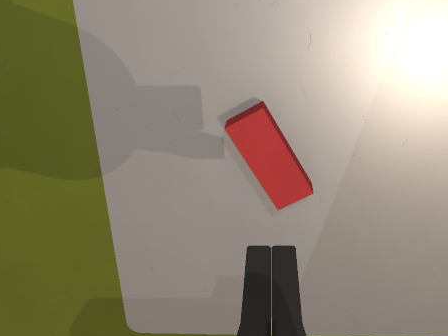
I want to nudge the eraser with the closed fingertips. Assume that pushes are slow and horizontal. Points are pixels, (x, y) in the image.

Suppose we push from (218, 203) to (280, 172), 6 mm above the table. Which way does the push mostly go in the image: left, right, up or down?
right

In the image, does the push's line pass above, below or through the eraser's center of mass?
Below it

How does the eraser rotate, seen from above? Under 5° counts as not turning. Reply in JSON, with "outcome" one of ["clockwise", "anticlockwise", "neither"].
{"outcome": "anticlockwise"}
